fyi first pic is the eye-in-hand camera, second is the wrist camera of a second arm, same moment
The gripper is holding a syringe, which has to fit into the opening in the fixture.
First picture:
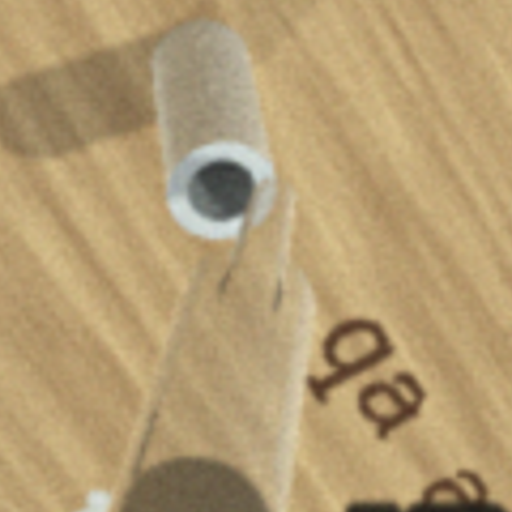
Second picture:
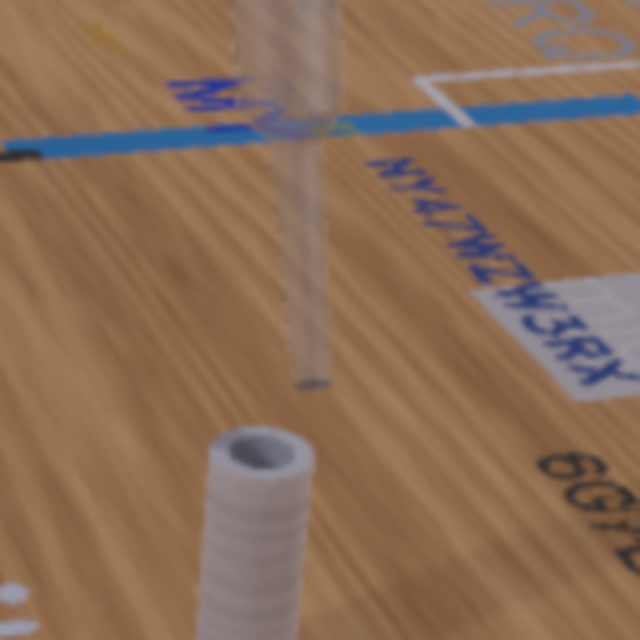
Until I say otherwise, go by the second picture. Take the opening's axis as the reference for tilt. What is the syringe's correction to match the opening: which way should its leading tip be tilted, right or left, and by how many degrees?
Left, 9.1 degrees
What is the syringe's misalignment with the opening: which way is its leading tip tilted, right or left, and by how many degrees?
Right, 9.1 degrees
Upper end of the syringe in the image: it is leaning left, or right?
left
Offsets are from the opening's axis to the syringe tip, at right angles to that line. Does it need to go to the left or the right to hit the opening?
left
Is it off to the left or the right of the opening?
right
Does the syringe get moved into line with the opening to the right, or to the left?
left
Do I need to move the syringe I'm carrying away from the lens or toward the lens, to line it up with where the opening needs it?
I need to move it toward the lens.
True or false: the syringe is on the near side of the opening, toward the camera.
False
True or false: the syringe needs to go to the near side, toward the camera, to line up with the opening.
True
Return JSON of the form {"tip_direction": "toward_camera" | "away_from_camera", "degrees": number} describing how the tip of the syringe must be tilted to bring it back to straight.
{"tip_direction": "away_from_camera", "degrees": 13.6}
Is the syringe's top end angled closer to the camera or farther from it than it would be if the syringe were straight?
It's angled farther from the camera.
